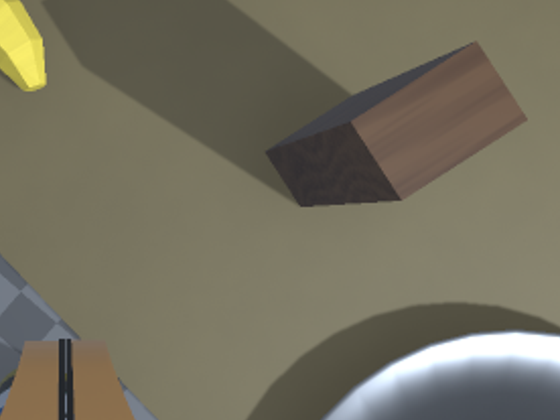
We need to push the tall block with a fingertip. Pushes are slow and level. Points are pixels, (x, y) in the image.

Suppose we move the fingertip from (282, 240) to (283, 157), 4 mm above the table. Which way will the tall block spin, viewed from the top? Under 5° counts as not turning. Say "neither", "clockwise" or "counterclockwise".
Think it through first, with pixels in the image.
In the image, it goes mostly up.
The center of mass is at (373, 138). Projected to the push's height, it's at (330, 150).
The push's line passes left of the center of mass.
Pushing up, left of the center of mass, turns it clockwise.
Answer: clockwise
